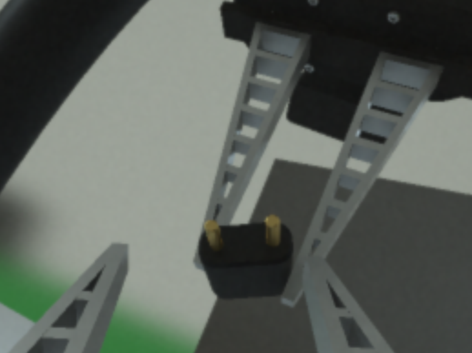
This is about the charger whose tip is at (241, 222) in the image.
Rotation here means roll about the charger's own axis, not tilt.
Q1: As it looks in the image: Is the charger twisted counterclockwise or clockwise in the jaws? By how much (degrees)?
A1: Counterclockwise, 26.7°

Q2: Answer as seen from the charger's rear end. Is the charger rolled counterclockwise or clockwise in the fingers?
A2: Clockwise

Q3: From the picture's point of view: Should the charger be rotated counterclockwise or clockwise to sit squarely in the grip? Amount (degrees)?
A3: Clockwise, 26.7°
